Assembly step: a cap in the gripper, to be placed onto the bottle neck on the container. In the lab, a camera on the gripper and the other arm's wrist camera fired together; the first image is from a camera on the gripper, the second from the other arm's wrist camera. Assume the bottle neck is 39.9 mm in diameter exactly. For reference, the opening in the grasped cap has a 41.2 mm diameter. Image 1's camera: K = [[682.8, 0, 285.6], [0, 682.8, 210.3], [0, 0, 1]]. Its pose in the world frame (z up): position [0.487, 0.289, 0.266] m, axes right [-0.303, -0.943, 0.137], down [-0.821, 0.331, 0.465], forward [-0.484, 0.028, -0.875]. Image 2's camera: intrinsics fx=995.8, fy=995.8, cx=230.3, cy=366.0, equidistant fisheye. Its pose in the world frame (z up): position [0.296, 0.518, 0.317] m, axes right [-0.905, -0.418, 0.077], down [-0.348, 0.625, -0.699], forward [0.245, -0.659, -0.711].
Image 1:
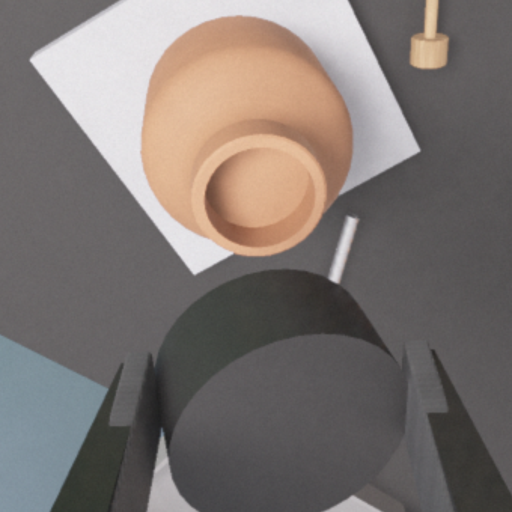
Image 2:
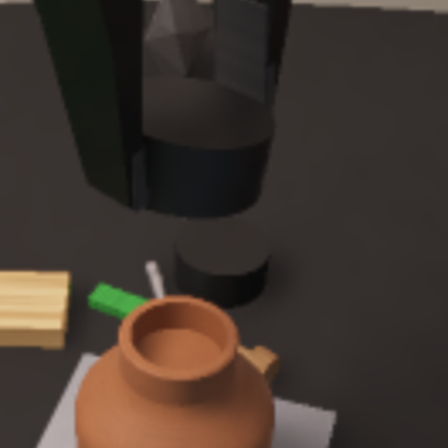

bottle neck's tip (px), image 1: [260, 199]
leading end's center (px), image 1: [265, 362]
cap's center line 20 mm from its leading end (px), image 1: [293, 432]
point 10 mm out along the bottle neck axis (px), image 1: [264, 215]
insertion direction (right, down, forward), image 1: [-0.14, -0.46, 0.87]
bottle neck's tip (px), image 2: [179, 334]
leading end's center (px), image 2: [182, 177]
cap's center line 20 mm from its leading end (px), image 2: [193, 113]
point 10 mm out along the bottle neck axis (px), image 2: [180, 312]
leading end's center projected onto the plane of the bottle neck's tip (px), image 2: [172, 348]
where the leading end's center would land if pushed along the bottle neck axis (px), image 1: [239, 210]

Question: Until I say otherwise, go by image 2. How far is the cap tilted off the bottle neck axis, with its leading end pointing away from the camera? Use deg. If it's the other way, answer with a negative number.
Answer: -6

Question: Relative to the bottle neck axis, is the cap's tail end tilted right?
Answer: yes

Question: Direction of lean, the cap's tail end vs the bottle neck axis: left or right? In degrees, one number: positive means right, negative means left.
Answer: +6

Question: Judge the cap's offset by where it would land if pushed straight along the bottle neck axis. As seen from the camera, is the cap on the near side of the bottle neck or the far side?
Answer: near

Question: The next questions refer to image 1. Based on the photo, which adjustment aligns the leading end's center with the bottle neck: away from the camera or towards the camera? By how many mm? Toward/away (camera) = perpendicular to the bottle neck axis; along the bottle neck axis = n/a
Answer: towards, 2 mm

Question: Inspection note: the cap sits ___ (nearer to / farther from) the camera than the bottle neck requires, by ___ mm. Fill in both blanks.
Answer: Farther from, 2 mm
